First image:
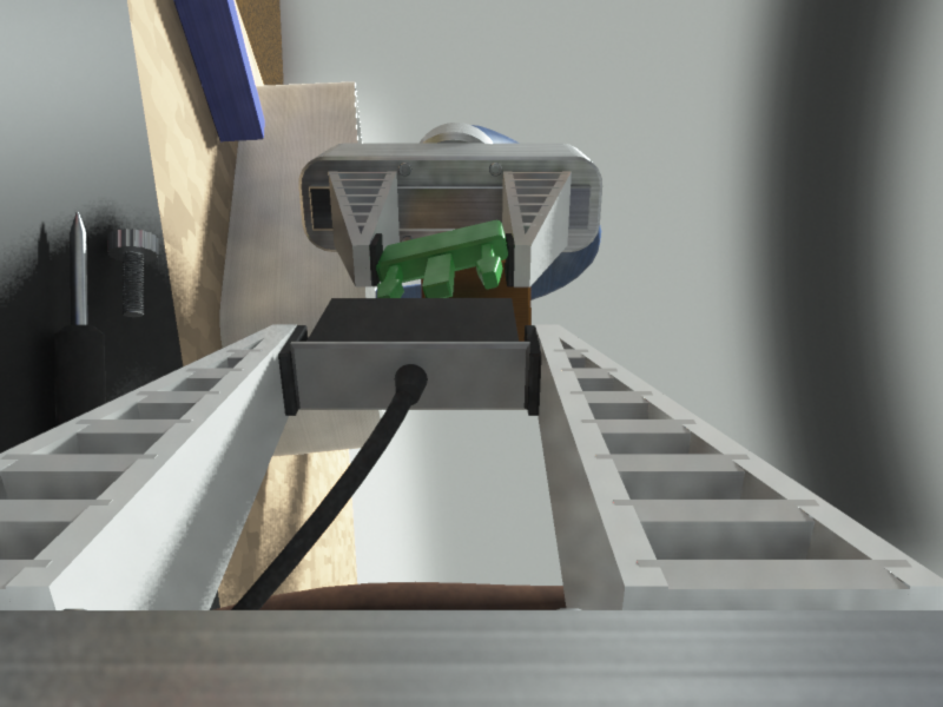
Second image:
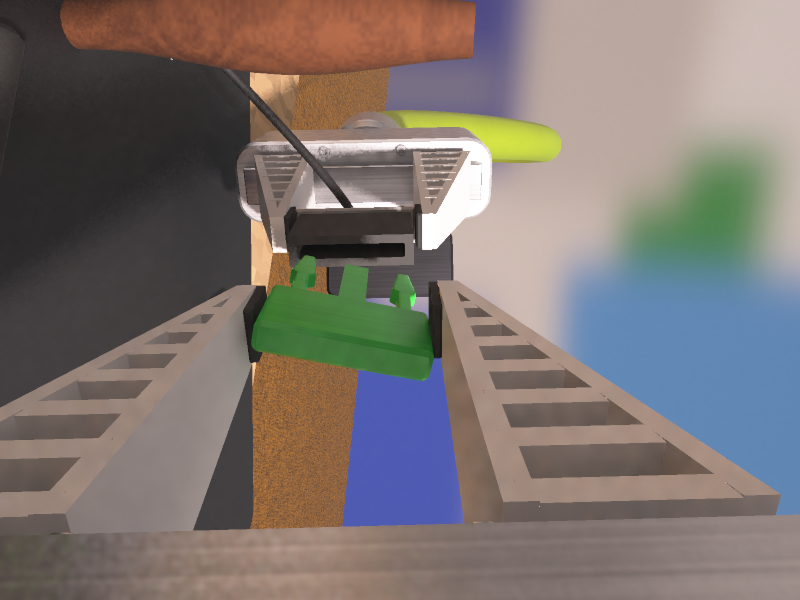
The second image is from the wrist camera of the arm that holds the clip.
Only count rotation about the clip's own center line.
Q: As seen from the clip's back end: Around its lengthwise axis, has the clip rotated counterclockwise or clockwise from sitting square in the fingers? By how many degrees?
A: Clockwise, 13 degrees

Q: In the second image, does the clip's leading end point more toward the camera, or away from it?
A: Away

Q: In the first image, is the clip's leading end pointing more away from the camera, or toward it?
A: Toward

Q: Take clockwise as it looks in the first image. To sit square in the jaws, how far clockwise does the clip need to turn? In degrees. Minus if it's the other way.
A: 13

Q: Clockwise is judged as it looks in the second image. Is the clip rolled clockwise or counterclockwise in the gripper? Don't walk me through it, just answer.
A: Clockwise
